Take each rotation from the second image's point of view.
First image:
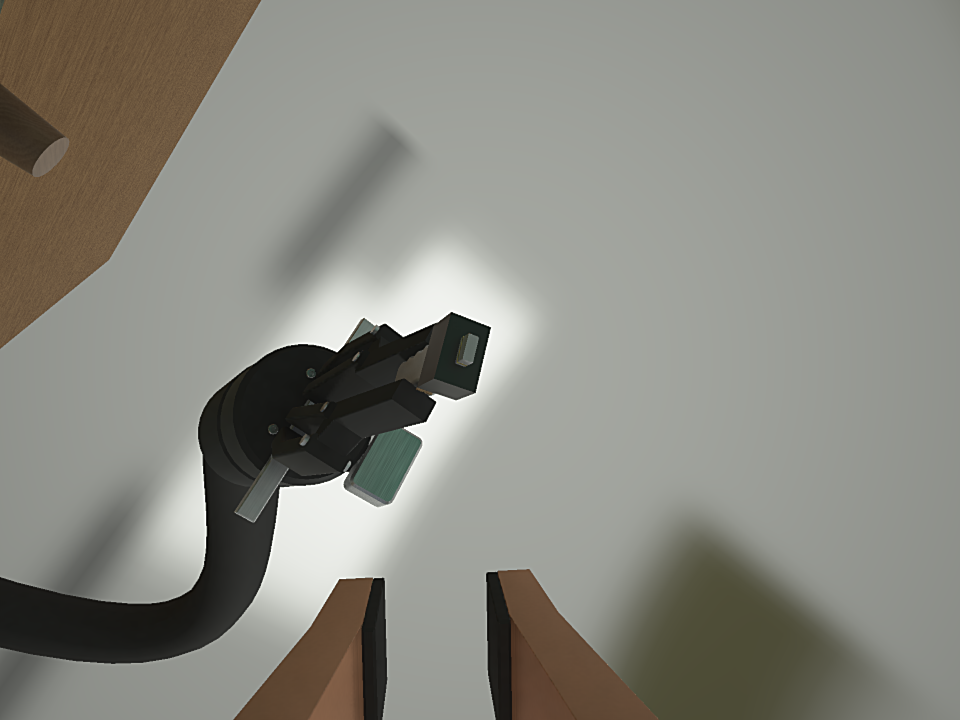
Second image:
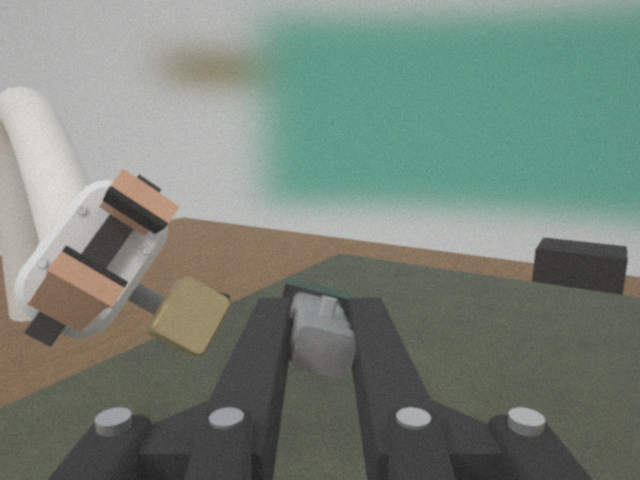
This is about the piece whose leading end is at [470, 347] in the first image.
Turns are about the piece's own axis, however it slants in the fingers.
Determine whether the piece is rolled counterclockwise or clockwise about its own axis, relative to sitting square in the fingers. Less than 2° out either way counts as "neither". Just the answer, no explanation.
Clockwise
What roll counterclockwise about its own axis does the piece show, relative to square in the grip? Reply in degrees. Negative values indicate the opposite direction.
-15
